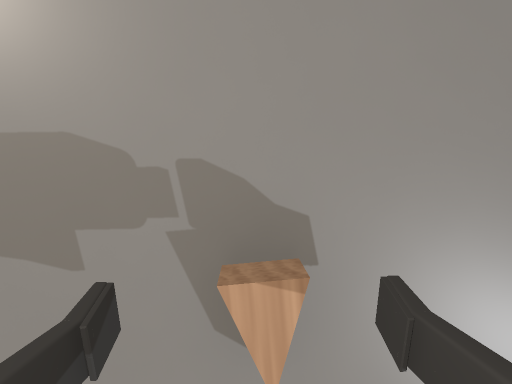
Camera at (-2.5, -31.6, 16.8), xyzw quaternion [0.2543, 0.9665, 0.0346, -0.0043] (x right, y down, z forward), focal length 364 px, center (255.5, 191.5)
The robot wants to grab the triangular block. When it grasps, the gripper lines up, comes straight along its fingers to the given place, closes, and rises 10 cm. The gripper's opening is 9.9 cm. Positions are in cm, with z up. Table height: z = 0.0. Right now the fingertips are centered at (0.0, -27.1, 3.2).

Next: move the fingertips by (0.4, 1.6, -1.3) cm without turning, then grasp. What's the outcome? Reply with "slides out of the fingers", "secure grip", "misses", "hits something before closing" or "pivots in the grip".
secure grip
